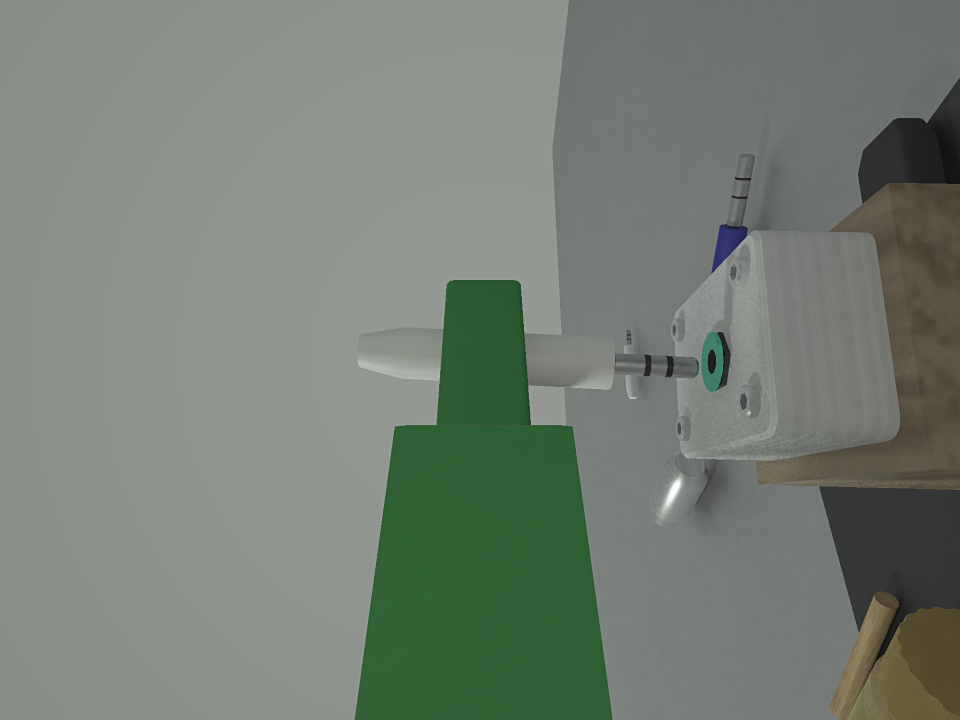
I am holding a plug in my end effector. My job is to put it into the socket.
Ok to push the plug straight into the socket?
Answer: No. Shift the plug 1.1 mm up in the image and 2.5 mm away from the camera. Then push it straight in.
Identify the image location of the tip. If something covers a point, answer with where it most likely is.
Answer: x=696, y=368
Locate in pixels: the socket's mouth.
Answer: x=711, y=361
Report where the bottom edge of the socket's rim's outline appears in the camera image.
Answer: x=711, y=373
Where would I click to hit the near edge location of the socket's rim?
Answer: x=716, y=361
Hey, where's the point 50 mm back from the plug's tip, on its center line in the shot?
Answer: x=392, y=352
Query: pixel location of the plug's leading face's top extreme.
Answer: x=697, y=360
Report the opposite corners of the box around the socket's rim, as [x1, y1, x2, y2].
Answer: [707, 349, 716, 373]
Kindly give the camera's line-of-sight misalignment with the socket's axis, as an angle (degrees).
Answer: 70.4°
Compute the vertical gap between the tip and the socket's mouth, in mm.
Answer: 3.3 mm
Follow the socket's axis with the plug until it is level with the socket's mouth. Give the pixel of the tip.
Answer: x=717, y=368
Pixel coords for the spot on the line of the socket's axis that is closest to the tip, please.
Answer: x=691, y=361
